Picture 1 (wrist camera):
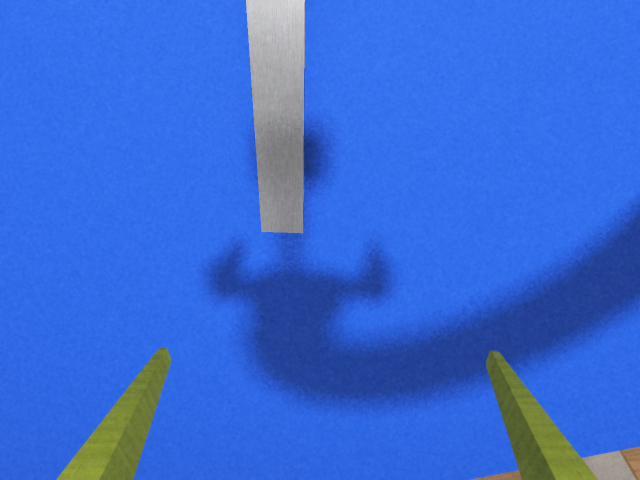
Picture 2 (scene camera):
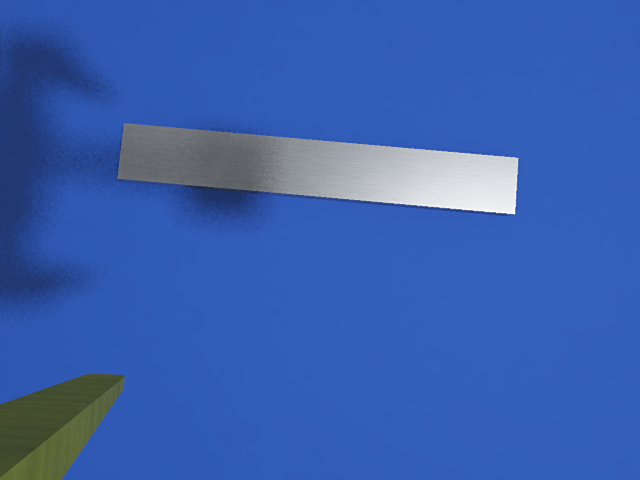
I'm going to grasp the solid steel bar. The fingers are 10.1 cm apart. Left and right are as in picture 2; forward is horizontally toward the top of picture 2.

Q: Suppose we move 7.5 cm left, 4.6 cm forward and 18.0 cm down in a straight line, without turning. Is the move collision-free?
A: Yes
